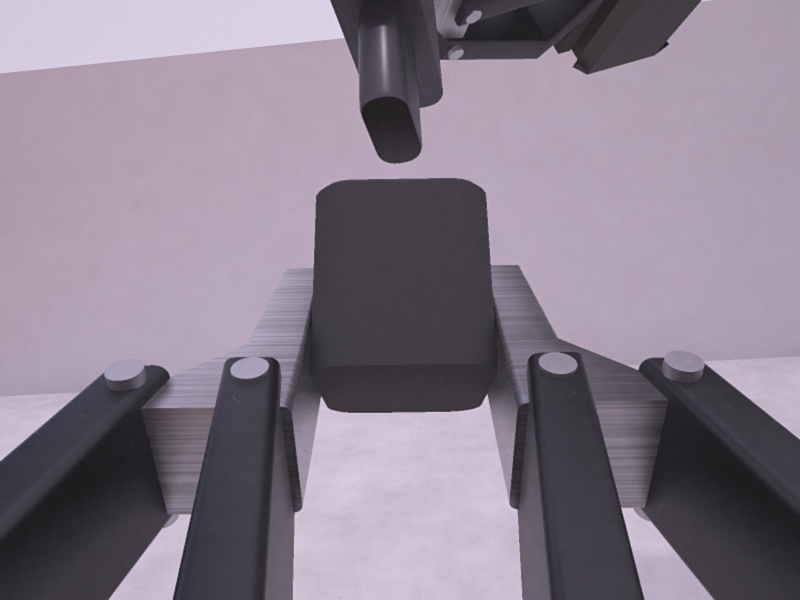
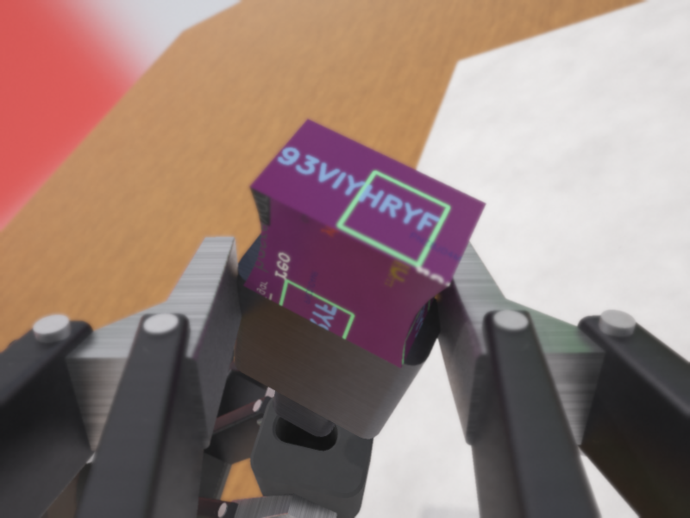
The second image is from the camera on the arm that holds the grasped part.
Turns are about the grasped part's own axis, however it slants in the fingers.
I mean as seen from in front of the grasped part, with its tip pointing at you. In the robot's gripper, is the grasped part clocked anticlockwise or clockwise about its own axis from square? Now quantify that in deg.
27° anticlockwise

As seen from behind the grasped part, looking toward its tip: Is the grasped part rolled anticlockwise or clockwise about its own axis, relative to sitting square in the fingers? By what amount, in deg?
27° clockwise
